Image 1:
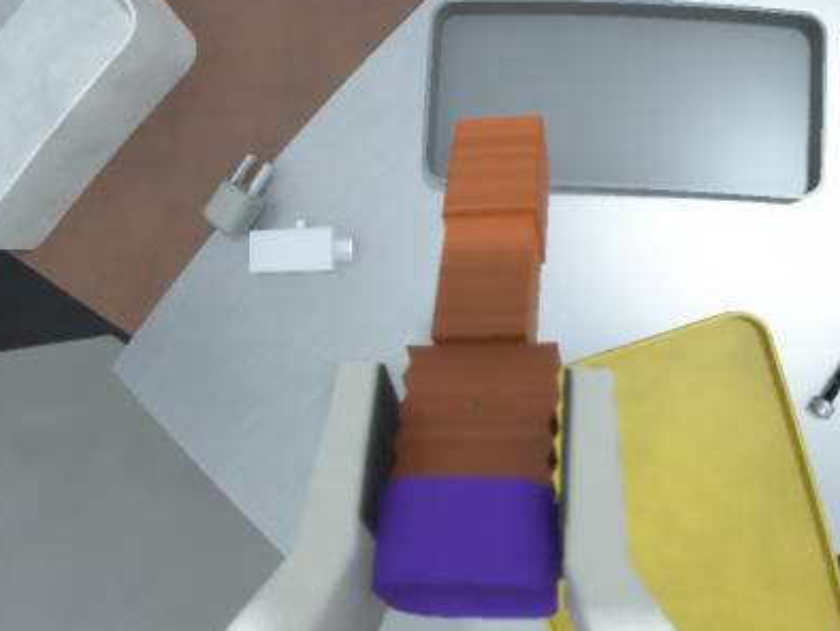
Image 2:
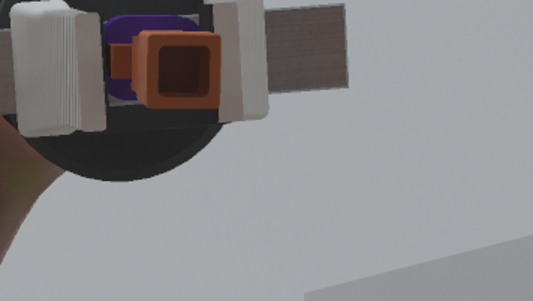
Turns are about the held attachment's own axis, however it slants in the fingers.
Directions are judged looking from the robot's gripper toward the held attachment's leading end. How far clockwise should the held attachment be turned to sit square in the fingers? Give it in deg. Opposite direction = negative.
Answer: 5

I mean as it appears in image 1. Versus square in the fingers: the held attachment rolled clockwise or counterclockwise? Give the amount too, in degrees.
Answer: counterclockwise, 5°
